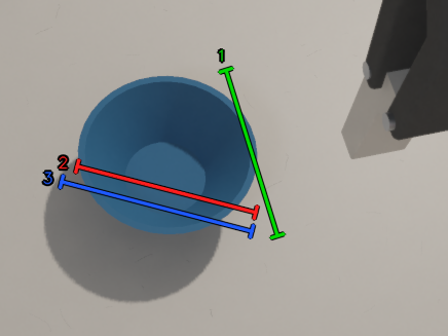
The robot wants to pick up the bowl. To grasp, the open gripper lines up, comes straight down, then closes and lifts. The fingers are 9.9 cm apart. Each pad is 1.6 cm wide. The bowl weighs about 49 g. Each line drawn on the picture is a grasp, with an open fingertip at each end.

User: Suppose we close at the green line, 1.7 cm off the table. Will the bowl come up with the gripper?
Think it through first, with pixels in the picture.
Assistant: Open fingertips: (226, 70) and (277, 235)
Way in: clear.
The fingers overlap it by 1.6 cm from their tips.
They meet a corner or a slope.
That's too steep for friction to hold.
Answer: No
